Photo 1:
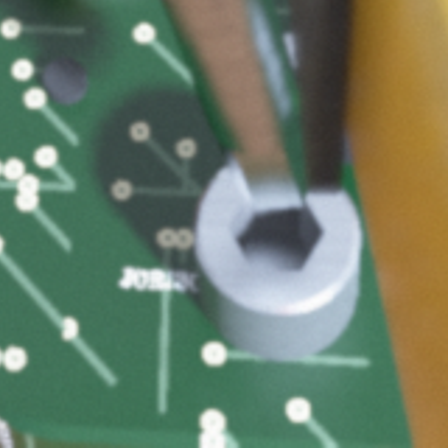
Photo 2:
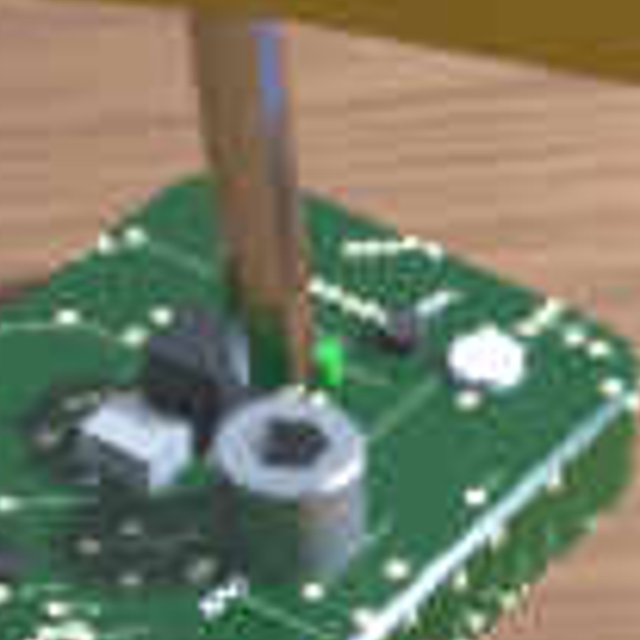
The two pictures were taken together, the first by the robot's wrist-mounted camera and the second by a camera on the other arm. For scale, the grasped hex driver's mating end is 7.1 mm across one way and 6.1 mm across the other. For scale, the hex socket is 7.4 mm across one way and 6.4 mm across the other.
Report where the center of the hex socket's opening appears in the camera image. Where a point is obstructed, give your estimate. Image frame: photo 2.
[288, 443]
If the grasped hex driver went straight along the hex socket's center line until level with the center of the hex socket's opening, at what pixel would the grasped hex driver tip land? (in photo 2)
[274, 436]
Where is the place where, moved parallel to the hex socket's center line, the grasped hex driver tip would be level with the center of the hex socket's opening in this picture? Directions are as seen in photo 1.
[277, 211]
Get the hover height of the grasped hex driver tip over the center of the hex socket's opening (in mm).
7.2 mm
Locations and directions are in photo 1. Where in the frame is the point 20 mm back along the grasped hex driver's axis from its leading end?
[231, 40]
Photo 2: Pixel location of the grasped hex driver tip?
[274, 365]
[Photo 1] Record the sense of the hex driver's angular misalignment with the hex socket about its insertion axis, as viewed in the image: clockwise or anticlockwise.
anticlockwise
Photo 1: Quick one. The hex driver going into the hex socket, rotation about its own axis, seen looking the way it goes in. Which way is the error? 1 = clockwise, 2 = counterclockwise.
2
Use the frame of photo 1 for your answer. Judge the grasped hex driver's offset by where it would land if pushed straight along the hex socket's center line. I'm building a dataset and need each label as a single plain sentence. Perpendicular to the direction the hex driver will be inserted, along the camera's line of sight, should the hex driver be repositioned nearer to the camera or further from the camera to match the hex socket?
It should be repositioned nearer to the camera.
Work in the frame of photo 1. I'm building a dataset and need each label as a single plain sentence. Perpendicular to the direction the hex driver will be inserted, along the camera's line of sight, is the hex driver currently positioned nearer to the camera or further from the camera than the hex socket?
It is positioned further from the camera.
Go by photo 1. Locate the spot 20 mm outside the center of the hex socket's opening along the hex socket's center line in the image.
[275, 107]
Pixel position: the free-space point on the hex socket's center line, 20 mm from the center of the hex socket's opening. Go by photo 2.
[288, 239]
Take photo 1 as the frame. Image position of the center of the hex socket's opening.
[276, 229]
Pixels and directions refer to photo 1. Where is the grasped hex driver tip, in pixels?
[276, 170]
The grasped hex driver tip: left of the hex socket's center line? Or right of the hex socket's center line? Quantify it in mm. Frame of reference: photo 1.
right, 0.1 mm
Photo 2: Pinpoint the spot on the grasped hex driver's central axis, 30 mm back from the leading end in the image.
[240, 71]
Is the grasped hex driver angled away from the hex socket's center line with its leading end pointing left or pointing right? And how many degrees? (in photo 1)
right, 9°
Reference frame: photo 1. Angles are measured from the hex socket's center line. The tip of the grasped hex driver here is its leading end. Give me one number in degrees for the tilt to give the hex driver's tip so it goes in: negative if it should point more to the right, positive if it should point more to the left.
+9°
